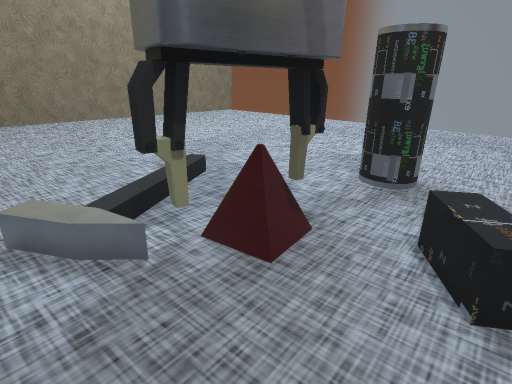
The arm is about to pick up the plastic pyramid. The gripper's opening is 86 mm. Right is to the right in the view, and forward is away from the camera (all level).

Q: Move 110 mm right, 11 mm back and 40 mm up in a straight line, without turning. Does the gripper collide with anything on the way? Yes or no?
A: Yes
